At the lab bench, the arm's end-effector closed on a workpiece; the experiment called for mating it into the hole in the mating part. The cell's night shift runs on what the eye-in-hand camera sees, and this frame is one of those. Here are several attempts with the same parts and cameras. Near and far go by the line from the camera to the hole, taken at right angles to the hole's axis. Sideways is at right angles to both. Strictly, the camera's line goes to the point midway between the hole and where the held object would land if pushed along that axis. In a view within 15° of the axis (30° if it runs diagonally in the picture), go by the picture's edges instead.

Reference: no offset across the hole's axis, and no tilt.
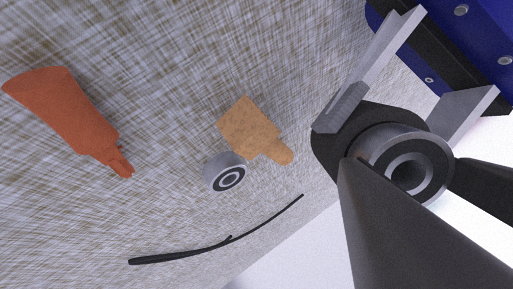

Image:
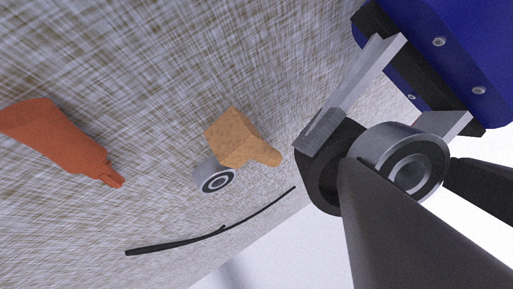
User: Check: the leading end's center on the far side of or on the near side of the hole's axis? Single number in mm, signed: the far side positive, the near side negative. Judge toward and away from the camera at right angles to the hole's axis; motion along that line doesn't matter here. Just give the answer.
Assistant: -4.4
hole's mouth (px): (354, 180)

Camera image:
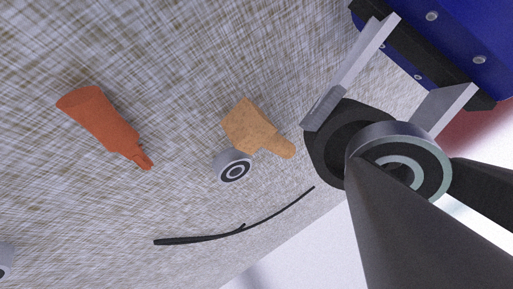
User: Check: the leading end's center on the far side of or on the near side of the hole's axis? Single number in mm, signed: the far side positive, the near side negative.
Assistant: 2.4
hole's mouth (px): (358, 152)

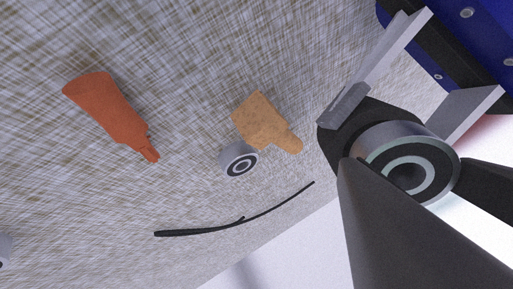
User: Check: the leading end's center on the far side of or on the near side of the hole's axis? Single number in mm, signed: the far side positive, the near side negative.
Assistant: -3.3
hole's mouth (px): (378, 153)

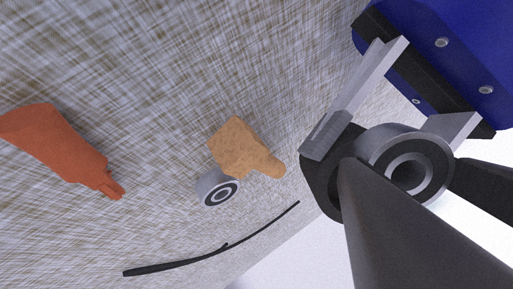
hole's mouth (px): (364, 185)

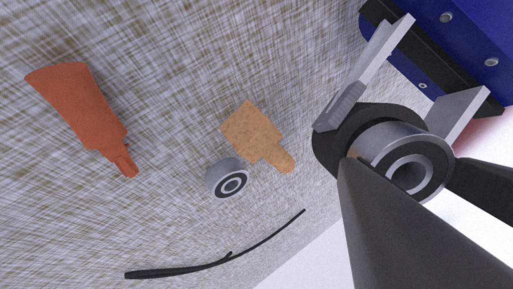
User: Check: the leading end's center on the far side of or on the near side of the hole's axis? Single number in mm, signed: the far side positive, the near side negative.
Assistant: -1.8
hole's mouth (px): (381, 153)

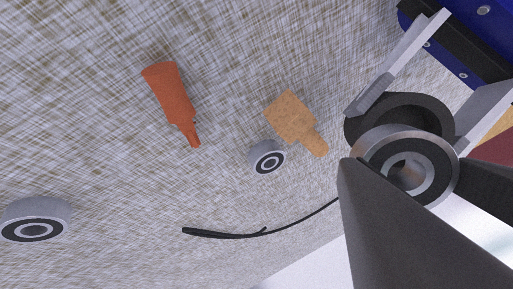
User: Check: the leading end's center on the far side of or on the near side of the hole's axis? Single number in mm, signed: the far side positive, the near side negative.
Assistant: -11.3
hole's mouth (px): (404, 137)

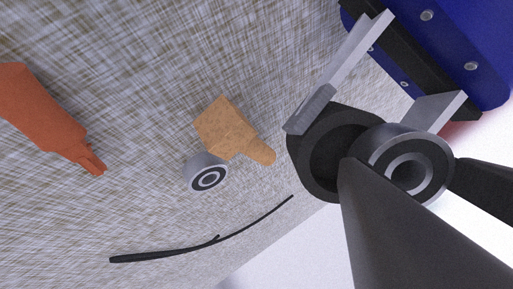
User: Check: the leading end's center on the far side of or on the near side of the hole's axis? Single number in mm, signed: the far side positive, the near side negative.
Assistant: 12.5
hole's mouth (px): (347, 160)
